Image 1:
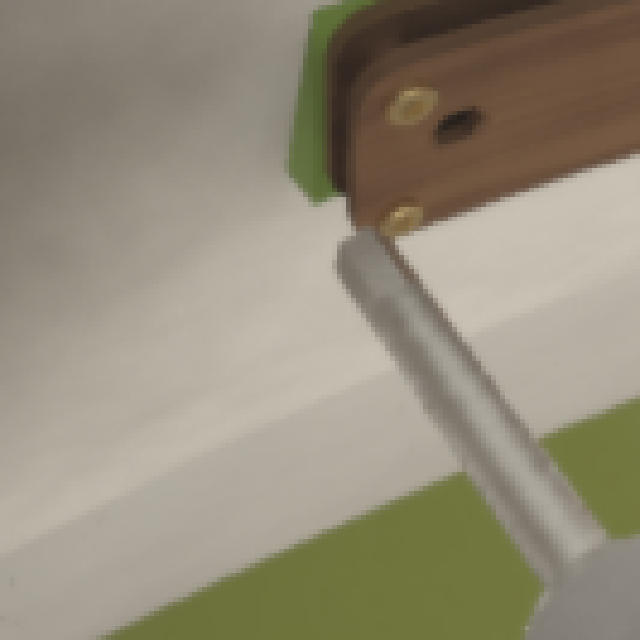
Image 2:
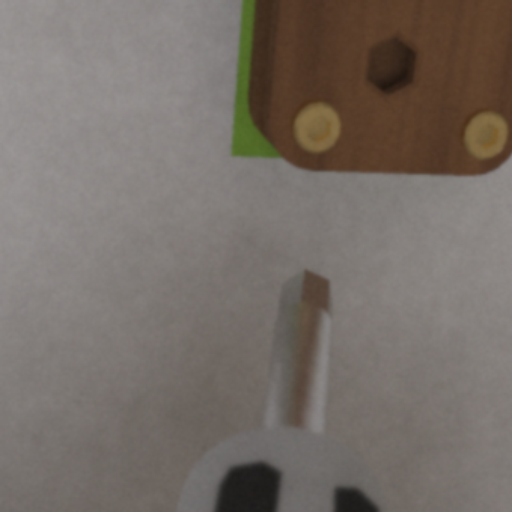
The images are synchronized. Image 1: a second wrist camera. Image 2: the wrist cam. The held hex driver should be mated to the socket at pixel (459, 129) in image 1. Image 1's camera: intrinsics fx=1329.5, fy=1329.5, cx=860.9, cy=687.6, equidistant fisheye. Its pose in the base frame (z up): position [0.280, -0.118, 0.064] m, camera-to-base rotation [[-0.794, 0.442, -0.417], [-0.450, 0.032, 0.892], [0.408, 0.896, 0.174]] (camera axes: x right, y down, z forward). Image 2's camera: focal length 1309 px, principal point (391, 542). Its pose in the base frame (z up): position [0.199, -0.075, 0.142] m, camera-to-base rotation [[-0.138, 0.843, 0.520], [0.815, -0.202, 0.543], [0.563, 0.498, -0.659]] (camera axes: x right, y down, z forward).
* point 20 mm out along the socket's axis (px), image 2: (459, 116)
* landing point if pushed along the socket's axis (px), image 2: (260, 232)
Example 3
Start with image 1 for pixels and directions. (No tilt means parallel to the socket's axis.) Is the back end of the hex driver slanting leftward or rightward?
It slants rightward.
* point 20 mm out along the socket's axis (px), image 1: (536, 265)
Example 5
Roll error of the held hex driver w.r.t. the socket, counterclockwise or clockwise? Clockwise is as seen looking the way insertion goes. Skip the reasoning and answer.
counterclockwise
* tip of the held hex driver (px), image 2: (307, 293)
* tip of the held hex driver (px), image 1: (360, 251)
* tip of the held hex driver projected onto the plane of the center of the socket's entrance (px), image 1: (288, 105)
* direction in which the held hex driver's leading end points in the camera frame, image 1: [-0.59, -0.73, 0.35]
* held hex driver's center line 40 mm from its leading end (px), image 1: (563, 543)
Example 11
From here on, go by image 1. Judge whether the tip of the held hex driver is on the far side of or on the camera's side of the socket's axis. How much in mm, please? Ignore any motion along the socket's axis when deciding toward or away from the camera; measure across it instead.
camera's side, 19.9 mm
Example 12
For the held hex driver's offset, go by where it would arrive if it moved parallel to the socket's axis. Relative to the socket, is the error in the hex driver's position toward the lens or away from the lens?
Toward the lens
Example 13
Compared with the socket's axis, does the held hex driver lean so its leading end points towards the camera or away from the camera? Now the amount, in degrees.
away, 19°
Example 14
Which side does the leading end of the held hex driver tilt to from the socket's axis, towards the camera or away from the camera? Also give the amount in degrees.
away, 19°
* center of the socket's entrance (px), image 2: (393, 67)
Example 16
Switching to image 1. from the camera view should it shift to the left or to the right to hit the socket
to the right
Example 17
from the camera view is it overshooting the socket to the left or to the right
to the left
